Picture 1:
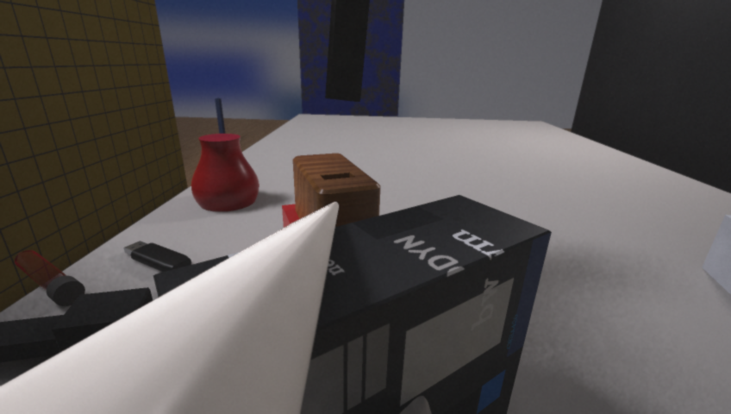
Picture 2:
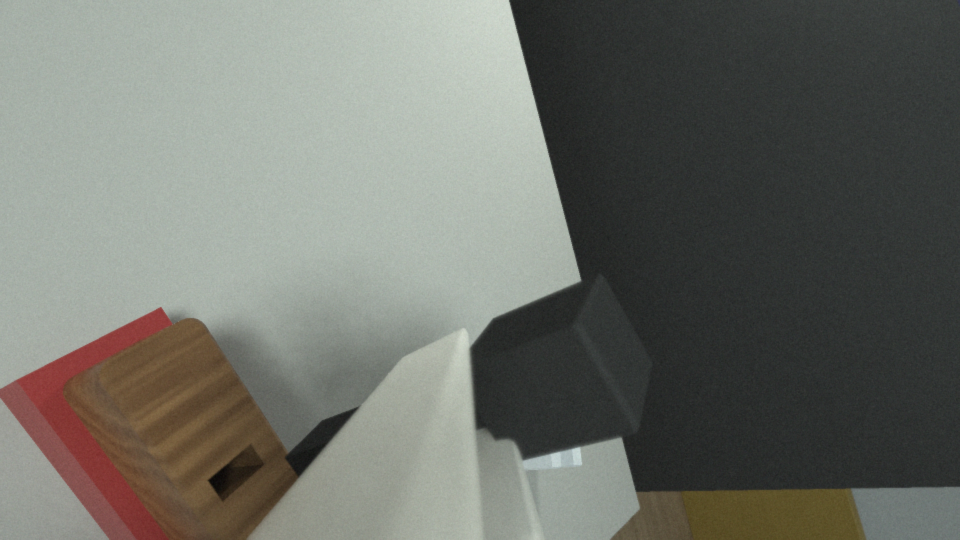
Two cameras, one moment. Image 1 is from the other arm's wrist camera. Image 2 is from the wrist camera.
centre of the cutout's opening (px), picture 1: (337, 175)
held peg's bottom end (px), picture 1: (342, 100)
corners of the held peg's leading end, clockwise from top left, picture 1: (325, 98), (329, 98), (360, 102), (354, 101)
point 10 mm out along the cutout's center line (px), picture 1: (337, 159)
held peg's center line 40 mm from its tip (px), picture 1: (349, 19)
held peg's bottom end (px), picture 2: (311, 449)
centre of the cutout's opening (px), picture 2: (237, 472)
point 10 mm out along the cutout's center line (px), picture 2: (252, 471)
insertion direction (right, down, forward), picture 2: [-0.76, 0.25, 0.60]
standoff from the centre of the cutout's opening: 41.9 mm
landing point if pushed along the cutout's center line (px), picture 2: (242, 456)
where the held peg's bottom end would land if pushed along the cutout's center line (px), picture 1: (342, 173)
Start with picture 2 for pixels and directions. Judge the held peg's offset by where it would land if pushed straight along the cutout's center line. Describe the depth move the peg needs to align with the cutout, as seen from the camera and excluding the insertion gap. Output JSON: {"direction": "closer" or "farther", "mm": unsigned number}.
{"direction": "closer", "mm": 1.5}
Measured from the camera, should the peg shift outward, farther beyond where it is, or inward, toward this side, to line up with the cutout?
Inward
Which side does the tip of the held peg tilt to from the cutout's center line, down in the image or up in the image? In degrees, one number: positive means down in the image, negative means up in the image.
7.7
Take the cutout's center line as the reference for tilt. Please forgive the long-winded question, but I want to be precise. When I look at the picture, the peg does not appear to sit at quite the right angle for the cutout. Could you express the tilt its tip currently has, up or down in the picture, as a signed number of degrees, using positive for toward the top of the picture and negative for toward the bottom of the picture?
-7.7°
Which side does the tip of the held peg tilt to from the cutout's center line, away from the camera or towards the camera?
towards
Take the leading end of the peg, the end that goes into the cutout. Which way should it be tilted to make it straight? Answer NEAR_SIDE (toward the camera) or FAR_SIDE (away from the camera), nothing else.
FAR_SIDE
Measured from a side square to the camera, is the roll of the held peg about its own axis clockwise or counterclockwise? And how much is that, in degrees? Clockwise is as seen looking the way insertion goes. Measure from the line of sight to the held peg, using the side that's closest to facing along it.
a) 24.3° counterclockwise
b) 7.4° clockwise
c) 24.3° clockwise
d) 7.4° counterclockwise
a
